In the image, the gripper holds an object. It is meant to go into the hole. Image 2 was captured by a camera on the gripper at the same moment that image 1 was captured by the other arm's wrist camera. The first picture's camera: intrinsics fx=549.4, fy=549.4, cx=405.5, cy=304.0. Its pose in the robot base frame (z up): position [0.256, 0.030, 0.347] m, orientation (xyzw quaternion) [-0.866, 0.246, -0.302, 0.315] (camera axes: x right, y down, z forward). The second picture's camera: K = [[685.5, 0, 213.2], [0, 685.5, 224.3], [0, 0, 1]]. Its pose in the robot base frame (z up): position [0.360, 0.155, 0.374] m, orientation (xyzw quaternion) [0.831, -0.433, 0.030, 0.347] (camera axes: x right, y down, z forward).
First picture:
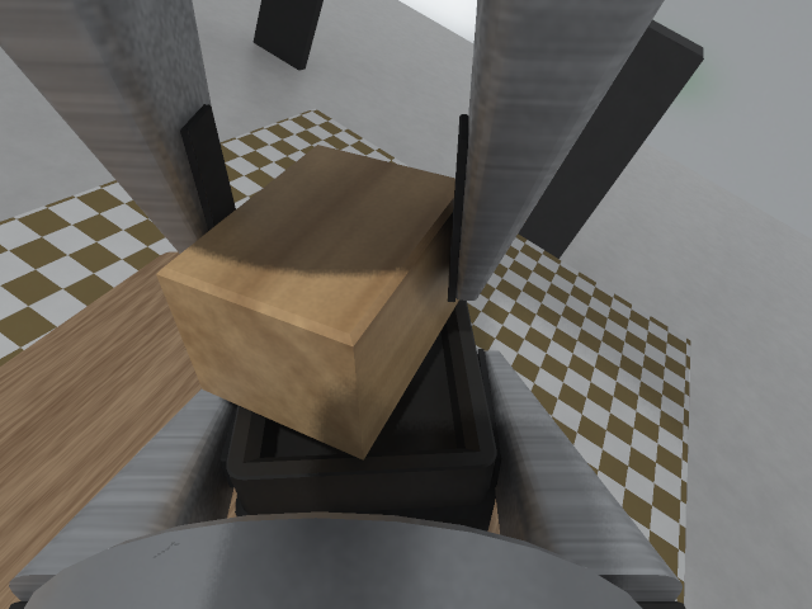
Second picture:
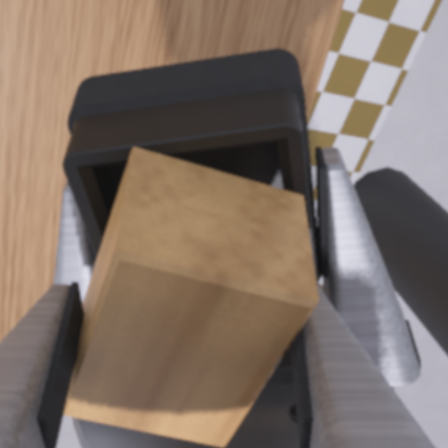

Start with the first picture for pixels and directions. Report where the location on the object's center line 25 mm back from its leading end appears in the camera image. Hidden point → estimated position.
(332, 237)
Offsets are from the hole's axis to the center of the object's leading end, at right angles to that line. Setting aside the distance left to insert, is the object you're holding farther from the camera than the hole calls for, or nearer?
Farther
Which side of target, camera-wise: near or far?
Far.
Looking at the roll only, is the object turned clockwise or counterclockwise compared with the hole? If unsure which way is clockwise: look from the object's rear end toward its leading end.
Clockwise
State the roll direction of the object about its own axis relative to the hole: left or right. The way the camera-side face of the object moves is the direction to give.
Left
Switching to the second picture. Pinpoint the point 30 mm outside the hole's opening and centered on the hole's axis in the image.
(200, 373)
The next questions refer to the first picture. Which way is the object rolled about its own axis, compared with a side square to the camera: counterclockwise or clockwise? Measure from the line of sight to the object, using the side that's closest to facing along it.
Clockwise
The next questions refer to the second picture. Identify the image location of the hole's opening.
(204, 252)
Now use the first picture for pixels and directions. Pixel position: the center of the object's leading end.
(343, 341)
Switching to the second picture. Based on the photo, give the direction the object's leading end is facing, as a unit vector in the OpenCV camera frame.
[0.01, -0.64, 0.77]
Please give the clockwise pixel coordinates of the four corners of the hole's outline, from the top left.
(90, 173), (277, 148), (299, 318), (146, 334)
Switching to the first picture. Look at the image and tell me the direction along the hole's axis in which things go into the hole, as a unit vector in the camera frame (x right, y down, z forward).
[0.00, 0.73, 0.69]
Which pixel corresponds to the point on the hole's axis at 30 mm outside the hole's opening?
(353, 215)
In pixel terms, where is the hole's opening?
(362, 345)
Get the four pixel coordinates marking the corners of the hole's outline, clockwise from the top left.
(285, 274), (439, 269), (466, 441), (257, 451)
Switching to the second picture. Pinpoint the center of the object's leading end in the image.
(184, 251)
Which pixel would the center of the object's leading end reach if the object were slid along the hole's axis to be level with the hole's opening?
(184, 250)
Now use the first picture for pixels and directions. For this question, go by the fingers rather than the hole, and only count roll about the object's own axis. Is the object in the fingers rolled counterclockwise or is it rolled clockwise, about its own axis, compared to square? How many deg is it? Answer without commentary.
Clockwise, 20 degrees
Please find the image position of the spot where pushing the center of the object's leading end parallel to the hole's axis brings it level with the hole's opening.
(343, 342)
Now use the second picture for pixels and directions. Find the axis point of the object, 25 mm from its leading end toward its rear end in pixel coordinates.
(178, 349)
